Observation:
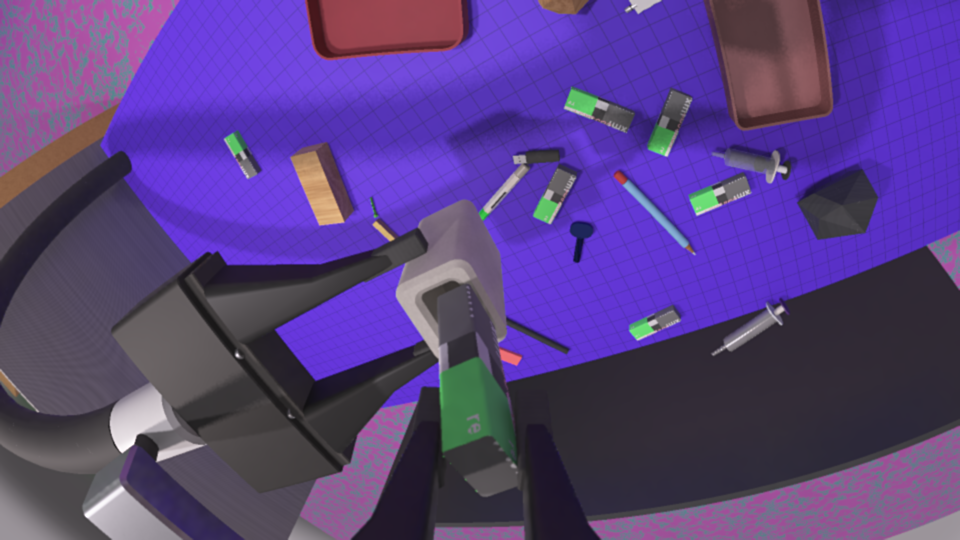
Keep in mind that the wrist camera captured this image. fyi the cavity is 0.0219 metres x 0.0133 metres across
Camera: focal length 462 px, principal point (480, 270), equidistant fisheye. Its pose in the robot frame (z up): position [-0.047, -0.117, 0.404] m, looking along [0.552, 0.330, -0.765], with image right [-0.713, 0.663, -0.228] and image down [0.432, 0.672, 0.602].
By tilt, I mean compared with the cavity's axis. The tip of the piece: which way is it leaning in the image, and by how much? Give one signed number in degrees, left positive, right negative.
5.7°
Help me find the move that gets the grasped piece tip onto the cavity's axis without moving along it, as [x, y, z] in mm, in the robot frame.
[4.4, -1.2, 1.4]
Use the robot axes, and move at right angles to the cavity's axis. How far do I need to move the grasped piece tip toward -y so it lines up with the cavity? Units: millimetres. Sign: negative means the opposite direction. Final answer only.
1.2
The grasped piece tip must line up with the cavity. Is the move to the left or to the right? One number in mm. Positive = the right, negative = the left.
-4.1
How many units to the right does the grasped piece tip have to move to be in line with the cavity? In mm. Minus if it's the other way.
-4.1
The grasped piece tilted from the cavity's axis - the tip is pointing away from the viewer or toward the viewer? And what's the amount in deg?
Toward, 1.4 degrees
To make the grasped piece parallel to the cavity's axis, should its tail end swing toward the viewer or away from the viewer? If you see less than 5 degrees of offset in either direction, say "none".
none
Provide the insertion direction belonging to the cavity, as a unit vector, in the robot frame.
[0.30, 0.00, -0.95]
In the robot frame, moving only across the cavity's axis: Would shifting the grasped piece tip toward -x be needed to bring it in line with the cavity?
No
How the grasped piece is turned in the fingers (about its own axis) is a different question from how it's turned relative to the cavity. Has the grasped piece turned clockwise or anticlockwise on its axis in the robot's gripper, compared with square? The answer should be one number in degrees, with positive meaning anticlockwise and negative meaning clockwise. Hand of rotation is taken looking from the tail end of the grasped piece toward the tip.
26.9
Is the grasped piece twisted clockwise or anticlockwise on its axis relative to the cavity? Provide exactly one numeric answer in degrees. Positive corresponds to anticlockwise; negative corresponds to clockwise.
-0.8
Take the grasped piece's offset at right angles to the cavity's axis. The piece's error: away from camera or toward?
Toward the camera.
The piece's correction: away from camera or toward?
Away from the camera.
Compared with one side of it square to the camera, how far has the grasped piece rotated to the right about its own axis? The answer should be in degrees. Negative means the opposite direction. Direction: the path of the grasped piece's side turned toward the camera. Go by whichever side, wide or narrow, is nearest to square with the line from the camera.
-20.9
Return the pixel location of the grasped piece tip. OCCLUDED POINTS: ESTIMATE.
(466, 313)
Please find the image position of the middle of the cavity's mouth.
(453, 316)
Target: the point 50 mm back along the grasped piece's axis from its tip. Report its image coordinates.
(482, 436)
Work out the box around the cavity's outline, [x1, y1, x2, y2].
[417, 280, 487, 349]
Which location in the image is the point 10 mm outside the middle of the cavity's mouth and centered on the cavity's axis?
(451, 334)
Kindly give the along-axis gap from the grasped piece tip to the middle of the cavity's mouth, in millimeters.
1.7 mm
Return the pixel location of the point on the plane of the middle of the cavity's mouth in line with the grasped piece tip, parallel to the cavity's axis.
(466, 311)
